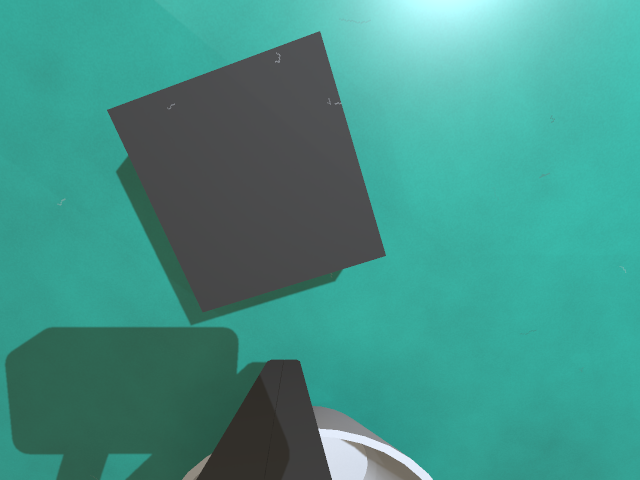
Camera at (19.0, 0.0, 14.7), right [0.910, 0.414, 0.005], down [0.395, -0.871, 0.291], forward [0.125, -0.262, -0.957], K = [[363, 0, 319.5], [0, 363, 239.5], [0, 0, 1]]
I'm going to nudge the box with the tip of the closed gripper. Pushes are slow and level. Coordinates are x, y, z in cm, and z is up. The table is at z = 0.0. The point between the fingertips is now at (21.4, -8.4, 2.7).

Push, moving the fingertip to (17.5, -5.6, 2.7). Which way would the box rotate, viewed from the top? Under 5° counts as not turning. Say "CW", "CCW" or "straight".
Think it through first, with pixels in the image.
The push goes from (284, 363) to (213, 262).
In the image, it goes mostly up.
The center of mass is at (263, 179). Projected to the push's height, it's at (259, 183).
The push's line passes left of the center of mass.
Pushing up, left of the center of mass, turns it clockwise.
Answer: CW

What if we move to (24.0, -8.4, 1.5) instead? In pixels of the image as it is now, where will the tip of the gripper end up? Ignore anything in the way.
(343, 367)

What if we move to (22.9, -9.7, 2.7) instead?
(307, 404)

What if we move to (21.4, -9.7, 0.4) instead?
(277, 353)

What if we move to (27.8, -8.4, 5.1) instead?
(449, 472)

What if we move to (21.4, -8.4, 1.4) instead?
(286, 344)

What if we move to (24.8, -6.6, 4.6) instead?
(396, 393)

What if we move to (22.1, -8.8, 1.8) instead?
(298, 363)
